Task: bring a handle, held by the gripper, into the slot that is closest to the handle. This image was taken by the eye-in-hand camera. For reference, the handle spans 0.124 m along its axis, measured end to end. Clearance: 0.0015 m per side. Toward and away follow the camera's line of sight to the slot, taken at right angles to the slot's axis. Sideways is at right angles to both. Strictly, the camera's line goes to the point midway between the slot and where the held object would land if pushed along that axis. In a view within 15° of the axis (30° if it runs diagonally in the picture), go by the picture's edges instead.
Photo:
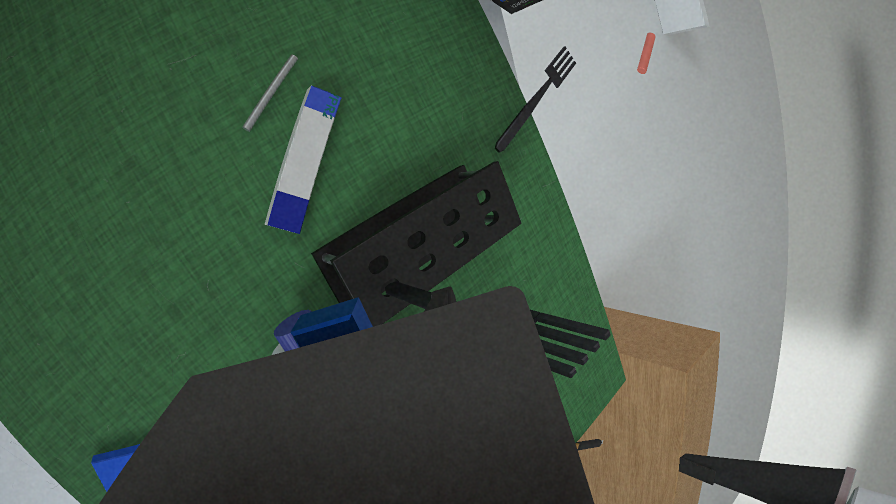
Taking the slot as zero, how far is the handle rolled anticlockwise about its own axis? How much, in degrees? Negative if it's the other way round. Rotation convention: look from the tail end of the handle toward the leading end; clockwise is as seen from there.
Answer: 0

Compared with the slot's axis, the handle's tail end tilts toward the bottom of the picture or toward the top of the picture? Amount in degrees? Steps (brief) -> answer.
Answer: Leading end at [389, 286]
50 mm back along its center line: [443, 305]
If it were straight, that would be at [443, 307]
The difference has a component of 1.5 px toward the top of the picture
At about 2.5 px/mm, that's 1.5 / 2.5 = 0.6 mm
Its tail end leans asin(0.6 / 50) = 1° that way, so its leading end points toward the bottom of the picture
Answer: Up, 1 degree

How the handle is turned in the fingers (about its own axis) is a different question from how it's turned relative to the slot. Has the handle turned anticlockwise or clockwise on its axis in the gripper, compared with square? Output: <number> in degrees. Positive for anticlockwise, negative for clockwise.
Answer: +4

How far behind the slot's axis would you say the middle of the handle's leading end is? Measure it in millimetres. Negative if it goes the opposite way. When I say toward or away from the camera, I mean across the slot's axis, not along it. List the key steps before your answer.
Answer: Leading end at [389, 286], slot at [390, 287]
Gap along the axis ≈ 5.8 mm
Pushed straight in, it lands at [384, 285]
Its miss has a component of 6.6 px toward the viewer
Scale that way ≈ 1.73 px/mm
Offset = 6.6 / 1.73 = 3.8 mm
Answer: -3.8

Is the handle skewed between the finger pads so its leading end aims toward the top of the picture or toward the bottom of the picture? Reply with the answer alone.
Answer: Down

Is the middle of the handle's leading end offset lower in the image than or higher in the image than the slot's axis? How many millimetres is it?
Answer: Higher, 0.1 mm

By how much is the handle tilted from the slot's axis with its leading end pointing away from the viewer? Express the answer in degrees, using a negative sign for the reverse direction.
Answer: +1

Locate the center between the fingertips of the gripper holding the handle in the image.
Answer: [448, 306]

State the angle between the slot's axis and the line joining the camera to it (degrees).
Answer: 28 degrees

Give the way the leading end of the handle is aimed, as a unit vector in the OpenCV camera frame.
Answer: [-0.54, -0.08, 0.84]

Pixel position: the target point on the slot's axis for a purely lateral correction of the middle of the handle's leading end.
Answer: [395, 289]

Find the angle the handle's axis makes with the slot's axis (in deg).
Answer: 1 degree
